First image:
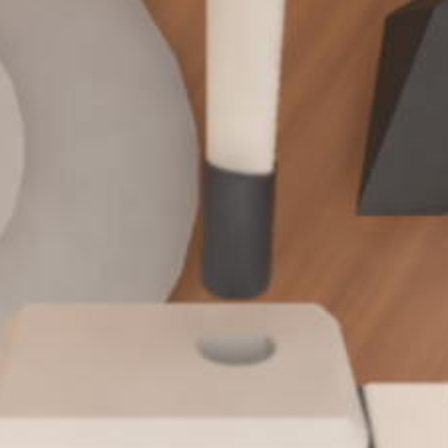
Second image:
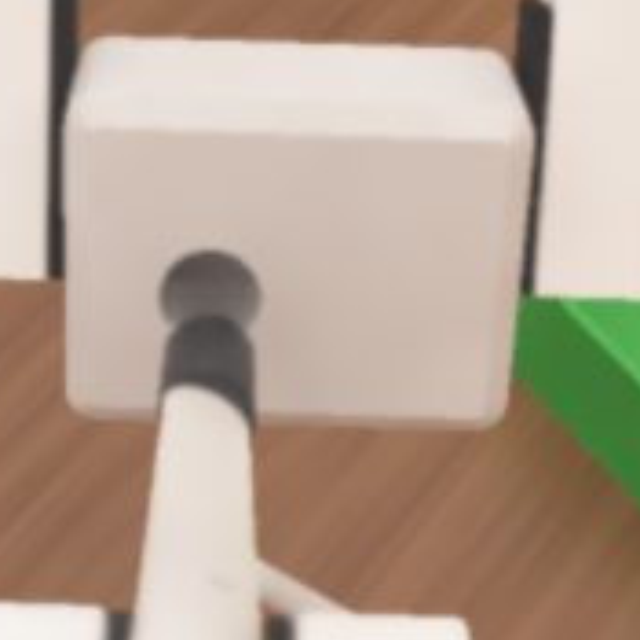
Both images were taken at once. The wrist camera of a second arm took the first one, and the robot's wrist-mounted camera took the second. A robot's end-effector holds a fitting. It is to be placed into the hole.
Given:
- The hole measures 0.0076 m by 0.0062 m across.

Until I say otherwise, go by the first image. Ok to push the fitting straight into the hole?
No. Swing the fitting's tail end 5° away from the camera, pivoting on its tip. Twist it 30° counterclockwise, as seen from its tail end. Shift the fitting 2.2 mm towards the camera. Then guide it straight in.
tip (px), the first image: (235, 283)
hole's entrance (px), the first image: (235, 346)
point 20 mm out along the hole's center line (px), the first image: (241, 144)
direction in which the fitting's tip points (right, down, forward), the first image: [0.00, 0.84, 0.53]
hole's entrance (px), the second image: (209, 298)
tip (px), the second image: (208, 356)
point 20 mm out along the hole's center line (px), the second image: (205, 416)
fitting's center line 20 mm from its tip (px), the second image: (205, 461)
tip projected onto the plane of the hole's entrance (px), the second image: (209, 325)
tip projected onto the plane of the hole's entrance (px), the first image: (233, 335)

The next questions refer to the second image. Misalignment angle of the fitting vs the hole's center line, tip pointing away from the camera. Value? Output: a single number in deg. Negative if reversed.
5

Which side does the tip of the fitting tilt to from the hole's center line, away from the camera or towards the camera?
away
